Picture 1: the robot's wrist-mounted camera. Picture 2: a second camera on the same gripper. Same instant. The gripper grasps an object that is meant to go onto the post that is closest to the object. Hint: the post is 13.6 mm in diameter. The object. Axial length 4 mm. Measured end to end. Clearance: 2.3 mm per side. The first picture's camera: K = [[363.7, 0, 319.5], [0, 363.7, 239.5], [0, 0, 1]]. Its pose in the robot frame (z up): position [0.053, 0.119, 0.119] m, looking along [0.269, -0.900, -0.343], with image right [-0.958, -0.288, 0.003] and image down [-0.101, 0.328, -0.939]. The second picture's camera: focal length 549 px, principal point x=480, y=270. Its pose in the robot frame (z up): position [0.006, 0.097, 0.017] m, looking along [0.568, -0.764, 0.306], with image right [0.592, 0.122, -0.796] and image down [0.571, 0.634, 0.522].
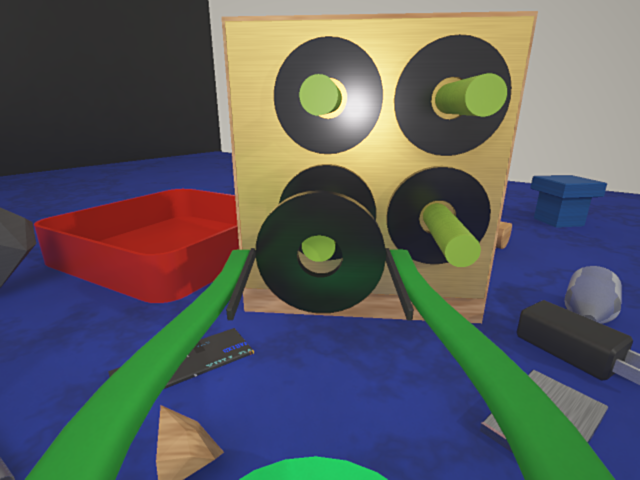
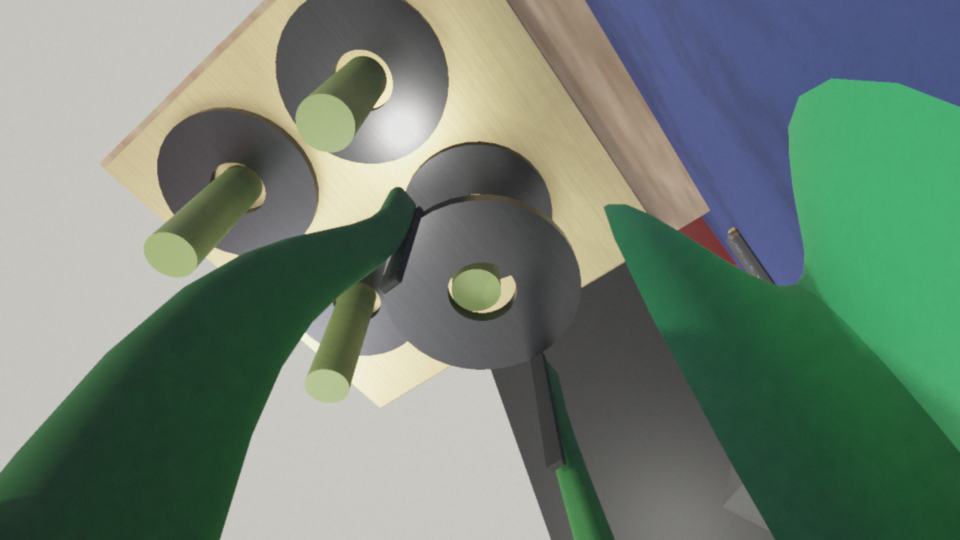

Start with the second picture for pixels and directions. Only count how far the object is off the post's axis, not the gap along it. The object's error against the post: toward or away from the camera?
Toward

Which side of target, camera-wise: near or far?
Near.

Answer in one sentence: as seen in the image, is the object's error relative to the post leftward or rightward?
Its error is rightward.

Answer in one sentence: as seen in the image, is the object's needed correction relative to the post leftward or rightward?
Its needed correction is leftward.

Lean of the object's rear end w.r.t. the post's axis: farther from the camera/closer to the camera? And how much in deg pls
0.9° closer

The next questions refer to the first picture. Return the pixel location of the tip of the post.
x=318, y=246

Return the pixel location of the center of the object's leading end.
x=320, y=253

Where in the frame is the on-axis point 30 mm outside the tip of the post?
x=309, y=279

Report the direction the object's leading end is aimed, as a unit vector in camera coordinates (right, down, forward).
[0.08, -0.35, 0.93]

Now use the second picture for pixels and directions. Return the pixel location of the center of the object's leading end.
x=482, y=284

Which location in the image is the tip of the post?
x=476, y=290

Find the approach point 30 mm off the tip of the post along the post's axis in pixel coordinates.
x=475, y=362

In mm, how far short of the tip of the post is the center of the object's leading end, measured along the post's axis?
0.5 mm

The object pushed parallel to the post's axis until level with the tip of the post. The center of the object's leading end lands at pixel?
x=482, y=283

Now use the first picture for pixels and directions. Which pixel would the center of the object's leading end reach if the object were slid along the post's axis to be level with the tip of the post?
x=320, y=252
